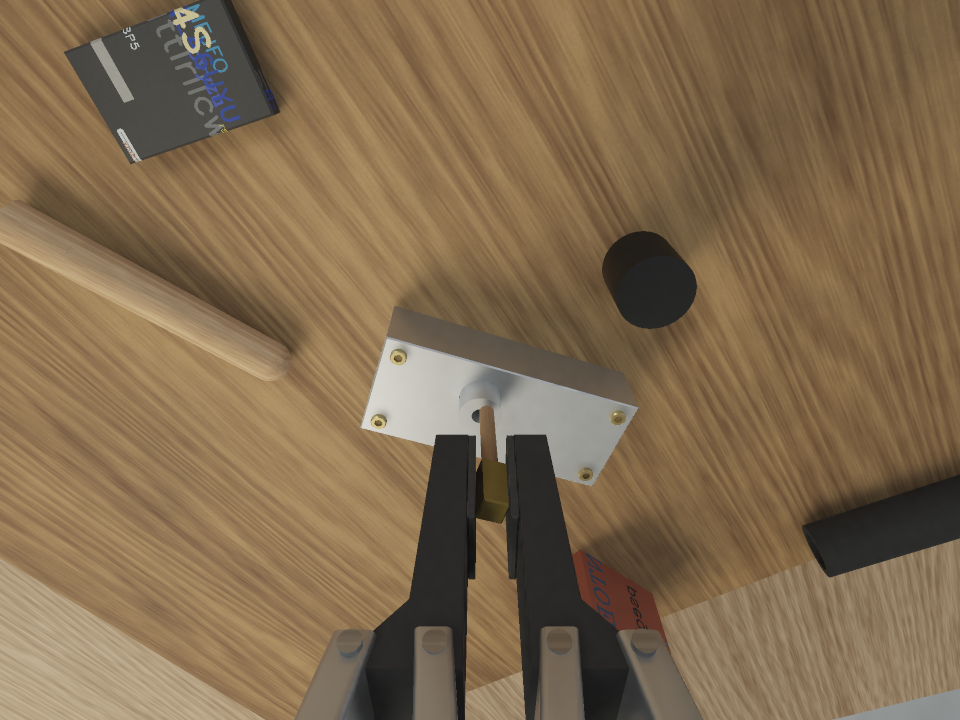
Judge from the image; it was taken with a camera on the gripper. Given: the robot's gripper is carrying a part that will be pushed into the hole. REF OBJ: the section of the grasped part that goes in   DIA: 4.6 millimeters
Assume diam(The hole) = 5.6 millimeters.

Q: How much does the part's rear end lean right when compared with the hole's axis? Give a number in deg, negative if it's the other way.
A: +1

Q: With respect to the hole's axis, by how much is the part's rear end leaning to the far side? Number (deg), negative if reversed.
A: -2

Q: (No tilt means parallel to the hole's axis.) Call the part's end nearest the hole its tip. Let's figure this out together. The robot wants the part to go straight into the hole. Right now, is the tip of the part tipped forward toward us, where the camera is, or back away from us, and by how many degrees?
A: Back away from us, 2 degrees.

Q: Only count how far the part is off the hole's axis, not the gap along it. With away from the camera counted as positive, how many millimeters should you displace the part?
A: 3.4 mm

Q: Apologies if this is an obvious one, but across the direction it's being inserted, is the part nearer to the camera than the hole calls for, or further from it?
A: nearer

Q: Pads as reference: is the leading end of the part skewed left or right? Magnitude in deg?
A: Left, 1°
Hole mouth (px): (480, 416)
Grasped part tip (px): (486, 411)
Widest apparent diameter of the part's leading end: 15 px
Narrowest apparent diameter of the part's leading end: 12 px
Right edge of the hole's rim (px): (488, 416)
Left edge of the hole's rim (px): (471, 416)
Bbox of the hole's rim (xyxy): [471, 409, 488, 423]
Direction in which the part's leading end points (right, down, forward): [-0.03, -0.49, 0.87]
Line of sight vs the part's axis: 35°
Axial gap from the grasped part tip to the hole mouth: 2.3 mm
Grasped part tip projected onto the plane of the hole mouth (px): (486, 407)
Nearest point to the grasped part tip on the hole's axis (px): (480, 420)
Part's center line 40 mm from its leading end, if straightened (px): (489, 505)
